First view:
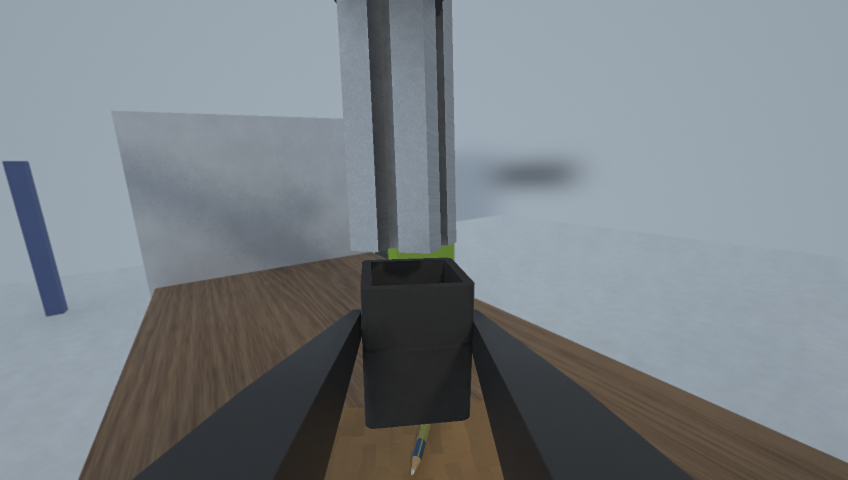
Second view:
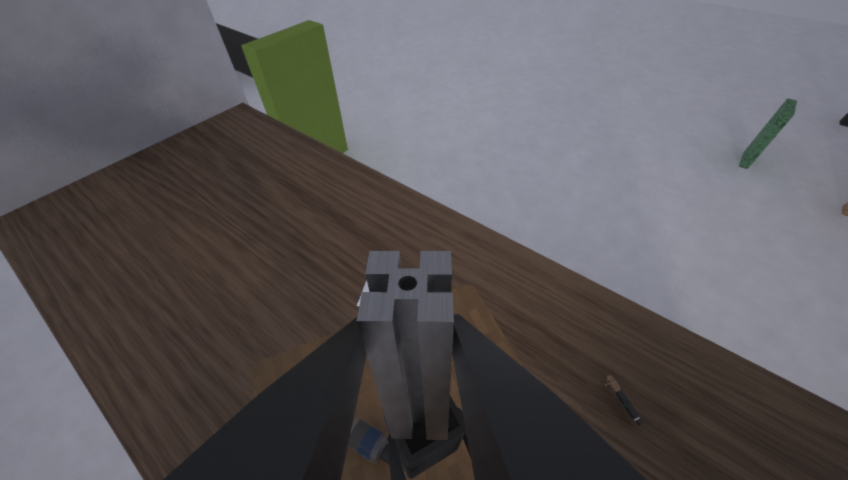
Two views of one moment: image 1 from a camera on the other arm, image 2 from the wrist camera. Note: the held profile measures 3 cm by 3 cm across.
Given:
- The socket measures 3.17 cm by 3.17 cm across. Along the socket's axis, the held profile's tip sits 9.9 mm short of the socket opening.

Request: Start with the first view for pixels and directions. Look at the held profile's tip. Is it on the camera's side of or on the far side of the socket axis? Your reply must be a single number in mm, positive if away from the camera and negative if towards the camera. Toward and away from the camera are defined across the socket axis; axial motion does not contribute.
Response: -0.4
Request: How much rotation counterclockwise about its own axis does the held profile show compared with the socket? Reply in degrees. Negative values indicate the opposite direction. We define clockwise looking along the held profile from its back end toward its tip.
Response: -30
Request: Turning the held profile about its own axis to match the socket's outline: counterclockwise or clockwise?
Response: counterclockwise
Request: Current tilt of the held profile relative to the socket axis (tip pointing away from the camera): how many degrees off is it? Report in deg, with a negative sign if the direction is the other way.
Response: -5
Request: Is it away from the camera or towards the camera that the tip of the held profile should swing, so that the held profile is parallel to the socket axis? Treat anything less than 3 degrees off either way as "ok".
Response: away
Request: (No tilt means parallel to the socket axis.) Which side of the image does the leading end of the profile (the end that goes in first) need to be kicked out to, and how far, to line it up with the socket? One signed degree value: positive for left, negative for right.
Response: 2°
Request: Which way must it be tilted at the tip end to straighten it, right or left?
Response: left
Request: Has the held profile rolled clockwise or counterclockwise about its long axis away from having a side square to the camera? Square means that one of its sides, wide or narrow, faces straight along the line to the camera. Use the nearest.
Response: clockwise
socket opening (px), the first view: (412, 271)
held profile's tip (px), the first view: (406, 246)
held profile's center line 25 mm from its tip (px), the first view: (404, 179)
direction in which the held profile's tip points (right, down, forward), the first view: [0.03, 0.99, 0.13]
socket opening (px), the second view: (423, 413)
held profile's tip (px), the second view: (420, 410)
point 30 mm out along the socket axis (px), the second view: (424, 395)
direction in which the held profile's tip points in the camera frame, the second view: [0.05, 0.71, 0.70]
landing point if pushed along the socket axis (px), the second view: (420, 415)
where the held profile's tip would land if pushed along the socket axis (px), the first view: (406, 271)
